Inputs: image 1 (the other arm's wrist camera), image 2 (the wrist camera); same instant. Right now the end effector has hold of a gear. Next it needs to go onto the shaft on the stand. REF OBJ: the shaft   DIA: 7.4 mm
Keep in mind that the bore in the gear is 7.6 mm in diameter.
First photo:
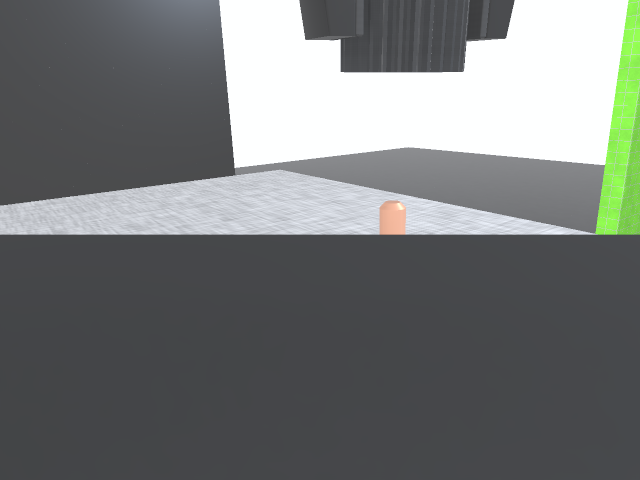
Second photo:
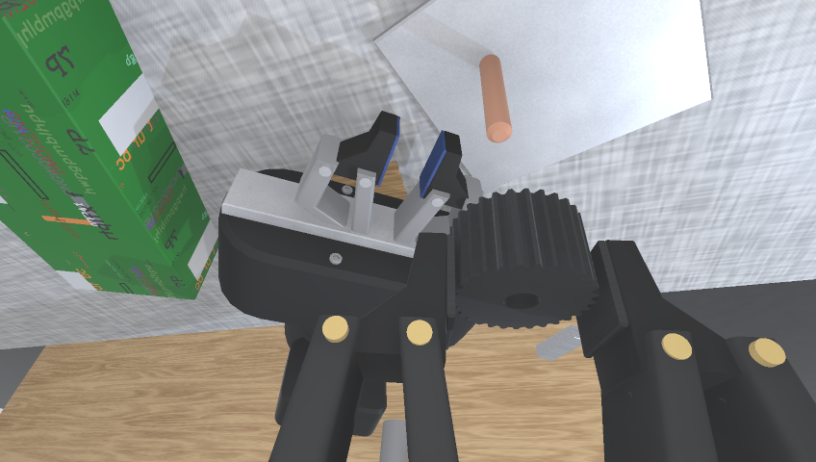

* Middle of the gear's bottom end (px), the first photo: (401, 71)
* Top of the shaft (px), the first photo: (392, 201)
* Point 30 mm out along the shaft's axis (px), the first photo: (393, 89)
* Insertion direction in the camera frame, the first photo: [0.03, 0.95, 0.30]
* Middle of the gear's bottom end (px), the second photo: (513, 231)
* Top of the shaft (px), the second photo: (499, 135)
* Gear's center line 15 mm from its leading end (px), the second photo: (519, 285)
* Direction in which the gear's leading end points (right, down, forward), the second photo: [0.06, -0.82, 0.57]
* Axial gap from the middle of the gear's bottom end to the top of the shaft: 34.1 mm
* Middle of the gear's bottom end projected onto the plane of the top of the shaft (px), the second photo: (501, 143)
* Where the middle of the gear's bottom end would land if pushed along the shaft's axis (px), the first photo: (399, 203)

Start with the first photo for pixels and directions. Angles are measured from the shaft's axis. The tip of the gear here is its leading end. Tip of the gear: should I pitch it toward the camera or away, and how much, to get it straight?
Toward, 3.2°

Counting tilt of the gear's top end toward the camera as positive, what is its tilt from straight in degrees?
3.2°

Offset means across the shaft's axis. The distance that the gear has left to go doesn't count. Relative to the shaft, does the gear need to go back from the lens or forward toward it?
Back from the lens, 1.9 mm.

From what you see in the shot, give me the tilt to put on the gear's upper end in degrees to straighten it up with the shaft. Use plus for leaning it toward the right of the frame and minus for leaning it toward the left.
-1.8°

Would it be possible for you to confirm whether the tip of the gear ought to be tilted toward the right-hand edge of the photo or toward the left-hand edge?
It ought to be tilted toward the right-hand edge.

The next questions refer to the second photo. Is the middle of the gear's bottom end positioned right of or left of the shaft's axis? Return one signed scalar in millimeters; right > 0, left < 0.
0.1
